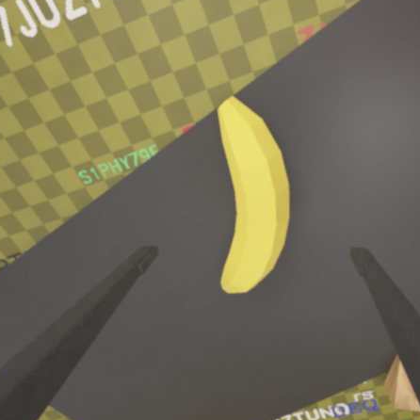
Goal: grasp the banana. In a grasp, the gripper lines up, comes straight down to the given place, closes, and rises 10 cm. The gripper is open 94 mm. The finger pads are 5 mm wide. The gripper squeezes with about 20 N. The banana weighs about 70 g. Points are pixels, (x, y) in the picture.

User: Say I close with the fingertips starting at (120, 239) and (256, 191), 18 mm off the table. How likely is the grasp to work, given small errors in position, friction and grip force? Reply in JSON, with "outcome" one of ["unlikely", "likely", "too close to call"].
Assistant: {"outcome": "unlikely"}
